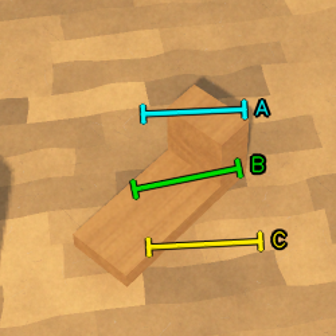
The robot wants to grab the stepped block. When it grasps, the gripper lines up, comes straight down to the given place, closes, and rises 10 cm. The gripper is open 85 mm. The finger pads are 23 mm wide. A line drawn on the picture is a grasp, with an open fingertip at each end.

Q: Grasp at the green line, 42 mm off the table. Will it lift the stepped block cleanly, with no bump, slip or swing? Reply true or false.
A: false
